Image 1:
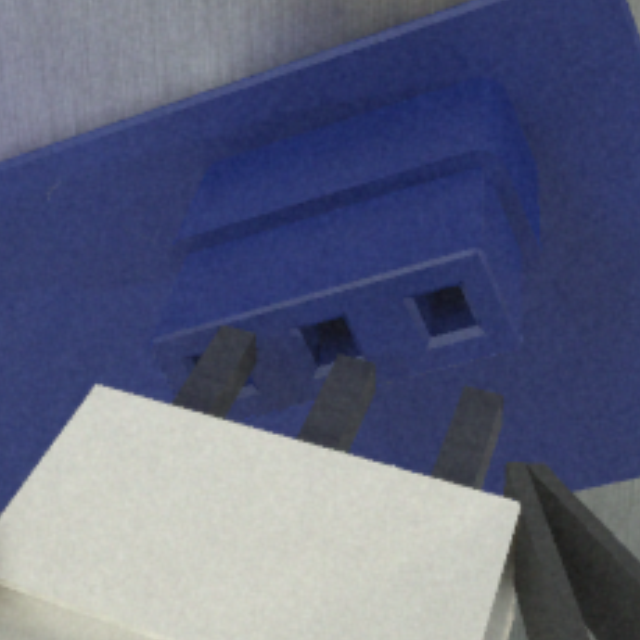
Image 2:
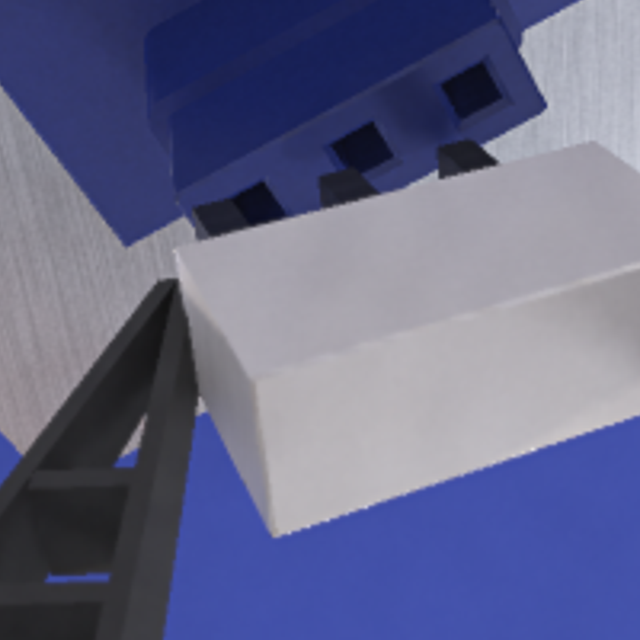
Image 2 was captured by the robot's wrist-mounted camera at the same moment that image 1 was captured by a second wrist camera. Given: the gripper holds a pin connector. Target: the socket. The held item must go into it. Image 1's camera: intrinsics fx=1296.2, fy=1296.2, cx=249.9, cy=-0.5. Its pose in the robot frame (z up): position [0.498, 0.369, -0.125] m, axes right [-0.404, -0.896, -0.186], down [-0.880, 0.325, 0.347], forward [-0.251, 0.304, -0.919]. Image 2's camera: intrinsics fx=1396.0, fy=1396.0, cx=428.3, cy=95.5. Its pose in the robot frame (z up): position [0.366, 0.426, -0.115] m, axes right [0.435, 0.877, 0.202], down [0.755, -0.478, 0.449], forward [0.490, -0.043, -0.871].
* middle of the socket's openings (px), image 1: (329, 346)
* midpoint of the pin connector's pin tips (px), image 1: (357, 373)
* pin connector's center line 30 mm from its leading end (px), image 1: (230, 636)
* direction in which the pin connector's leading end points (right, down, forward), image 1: [0.38, -0.42, 0.82]
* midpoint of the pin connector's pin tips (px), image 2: (337, 189)
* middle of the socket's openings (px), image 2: (363, 154)
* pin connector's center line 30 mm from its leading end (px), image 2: (473, 340)
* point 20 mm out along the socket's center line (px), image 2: (402, 269)
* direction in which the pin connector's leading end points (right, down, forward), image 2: [-0.39, -0.32, 0.86]
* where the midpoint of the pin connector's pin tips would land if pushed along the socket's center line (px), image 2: (330, 164)
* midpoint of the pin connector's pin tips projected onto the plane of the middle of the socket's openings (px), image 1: (362, 344)

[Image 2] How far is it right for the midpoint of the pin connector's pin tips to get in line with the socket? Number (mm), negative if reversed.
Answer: 3

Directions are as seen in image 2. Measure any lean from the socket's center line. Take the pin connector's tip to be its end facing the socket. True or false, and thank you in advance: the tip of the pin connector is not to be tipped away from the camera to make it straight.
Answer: True

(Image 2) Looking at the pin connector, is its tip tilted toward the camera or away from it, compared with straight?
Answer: away

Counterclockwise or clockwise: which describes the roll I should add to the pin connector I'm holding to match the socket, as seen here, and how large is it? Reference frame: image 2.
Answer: Counterclockwise, 24°.

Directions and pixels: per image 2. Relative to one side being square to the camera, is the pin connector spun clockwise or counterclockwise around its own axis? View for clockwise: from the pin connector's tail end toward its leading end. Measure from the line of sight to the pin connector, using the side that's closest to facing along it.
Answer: clockwise

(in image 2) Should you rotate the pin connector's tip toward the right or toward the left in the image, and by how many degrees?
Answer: Toward the right, 13°

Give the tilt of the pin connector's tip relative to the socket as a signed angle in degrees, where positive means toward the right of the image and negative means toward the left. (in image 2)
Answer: -13°

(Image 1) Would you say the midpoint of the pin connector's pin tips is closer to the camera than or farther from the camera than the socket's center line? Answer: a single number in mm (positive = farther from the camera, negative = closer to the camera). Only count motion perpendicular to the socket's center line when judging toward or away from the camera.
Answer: -1

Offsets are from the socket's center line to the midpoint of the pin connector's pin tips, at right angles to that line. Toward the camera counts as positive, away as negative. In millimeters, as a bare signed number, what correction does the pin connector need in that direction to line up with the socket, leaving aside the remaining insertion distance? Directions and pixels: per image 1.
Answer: -1

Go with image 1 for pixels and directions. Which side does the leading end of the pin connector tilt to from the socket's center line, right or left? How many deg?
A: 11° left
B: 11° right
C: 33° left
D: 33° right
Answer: B

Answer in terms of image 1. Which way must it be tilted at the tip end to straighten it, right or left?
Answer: left
